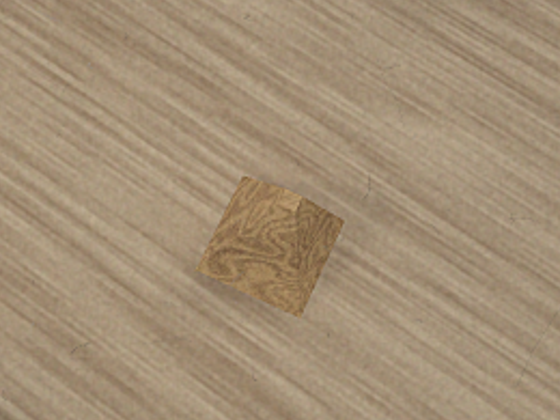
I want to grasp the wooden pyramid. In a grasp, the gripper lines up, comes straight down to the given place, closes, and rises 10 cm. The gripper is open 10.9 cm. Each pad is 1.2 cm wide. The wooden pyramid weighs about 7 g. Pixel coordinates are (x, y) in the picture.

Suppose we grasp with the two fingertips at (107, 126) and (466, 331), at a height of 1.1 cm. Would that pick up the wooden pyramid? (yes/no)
yes
